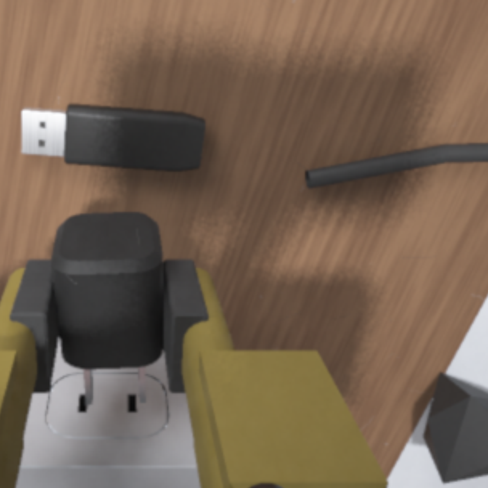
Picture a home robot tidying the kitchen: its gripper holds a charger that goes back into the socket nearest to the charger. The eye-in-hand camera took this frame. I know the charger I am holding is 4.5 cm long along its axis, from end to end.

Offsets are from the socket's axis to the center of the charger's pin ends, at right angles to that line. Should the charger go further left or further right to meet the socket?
left
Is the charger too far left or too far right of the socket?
right
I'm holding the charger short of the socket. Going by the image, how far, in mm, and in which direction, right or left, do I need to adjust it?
2.1 mm, left
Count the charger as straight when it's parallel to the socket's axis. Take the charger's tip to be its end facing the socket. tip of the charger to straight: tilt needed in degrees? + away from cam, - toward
-5°
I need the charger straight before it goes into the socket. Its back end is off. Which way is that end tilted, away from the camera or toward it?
Toward the camera.
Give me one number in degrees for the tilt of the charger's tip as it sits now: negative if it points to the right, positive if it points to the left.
-2°
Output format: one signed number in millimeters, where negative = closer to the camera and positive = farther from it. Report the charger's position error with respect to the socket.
-6.4
